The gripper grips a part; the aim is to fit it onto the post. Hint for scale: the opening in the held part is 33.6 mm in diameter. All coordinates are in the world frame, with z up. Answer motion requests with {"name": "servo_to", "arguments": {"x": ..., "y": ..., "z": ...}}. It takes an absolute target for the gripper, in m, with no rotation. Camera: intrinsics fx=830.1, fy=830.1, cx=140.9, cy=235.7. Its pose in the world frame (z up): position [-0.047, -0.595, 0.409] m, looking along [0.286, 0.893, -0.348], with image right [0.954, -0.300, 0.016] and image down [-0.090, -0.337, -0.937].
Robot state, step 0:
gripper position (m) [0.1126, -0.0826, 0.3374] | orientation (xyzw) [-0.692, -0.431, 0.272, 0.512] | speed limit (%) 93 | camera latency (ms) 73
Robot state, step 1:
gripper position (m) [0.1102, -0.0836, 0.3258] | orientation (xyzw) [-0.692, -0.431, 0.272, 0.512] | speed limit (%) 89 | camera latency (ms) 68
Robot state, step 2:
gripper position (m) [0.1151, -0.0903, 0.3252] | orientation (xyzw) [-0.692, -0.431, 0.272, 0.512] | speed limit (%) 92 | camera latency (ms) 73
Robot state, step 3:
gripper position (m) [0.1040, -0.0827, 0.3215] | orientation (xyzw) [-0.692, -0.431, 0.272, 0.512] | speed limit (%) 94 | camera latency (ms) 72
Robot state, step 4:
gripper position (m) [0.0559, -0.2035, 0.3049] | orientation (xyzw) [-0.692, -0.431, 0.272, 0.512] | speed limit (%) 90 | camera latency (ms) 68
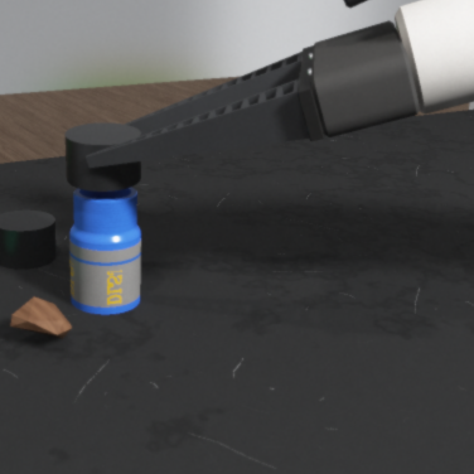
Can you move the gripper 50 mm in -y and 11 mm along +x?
{"name": "servo_to", "arguments": {"x": 0.0669, "y": -0.2535, "z": 0.3049}}
